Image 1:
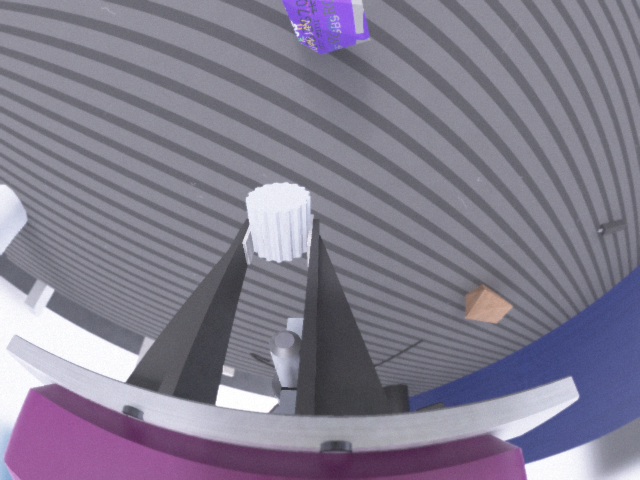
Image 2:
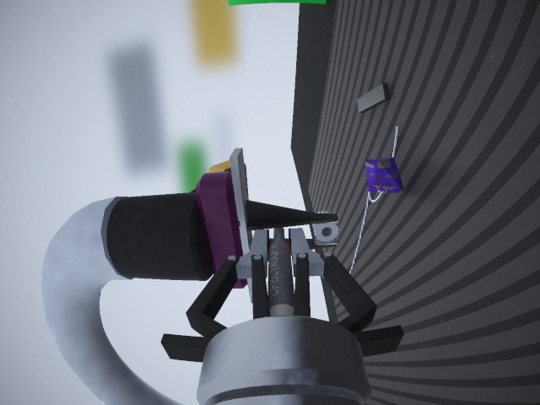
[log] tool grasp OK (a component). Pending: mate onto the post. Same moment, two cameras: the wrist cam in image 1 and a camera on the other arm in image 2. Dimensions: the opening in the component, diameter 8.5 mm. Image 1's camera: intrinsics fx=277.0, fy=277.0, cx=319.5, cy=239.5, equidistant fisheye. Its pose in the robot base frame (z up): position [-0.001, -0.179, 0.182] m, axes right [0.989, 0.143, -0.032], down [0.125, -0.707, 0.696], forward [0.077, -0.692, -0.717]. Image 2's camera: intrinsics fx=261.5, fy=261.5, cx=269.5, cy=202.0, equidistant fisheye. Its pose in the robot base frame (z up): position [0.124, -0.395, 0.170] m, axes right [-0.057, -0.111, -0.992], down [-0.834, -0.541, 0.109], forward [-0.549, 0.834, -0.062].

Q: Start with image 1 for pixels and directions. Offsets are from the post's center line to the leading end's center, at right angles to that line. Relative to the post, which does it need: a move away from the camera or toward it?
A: toward

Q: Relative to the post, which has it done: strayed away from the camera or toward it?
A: away

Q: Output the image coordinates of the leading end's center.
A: (281, 243)

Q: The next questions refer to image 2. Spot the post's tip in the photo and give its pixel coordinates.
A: (278, 229)

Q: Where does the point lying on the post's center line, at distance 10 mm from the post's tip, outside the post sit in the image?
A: (278, 222)

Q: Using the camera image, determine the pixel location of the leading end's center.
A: (326, 231)

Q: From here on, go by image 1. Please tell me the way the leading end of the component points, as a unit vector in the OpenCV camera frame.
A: [-0.01, 0.80, 0.60]

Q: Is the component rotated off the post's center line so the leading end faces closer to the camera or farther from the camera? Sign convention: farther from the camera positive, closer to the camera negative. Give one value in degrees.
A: 0

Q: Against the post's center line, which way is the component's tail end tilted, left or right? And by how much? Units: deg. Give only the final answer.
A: Right, 1°

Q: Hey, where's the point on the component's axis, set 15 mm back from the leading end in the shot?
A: (278, 204)

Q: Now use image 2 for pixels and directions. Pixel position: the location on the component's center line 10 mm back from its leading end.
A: (324, 225)

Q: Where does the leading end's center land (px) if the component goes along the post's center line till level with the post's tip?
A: (326, 232)

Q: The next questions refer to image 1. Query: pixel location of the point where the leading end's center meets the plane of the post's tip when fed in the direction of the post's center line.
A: (281, 243)

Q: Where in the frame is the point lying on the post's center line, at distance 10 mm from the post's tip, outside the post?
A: (279, 316)

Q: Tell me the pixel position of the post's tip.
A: (284, 340)

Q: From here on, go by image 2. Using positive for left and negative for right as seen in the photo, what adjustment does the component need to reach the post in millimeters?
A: +36.0 mm

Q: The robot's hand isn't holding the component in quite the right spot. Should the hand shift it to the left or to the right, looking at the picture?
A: It should shift it to the left.
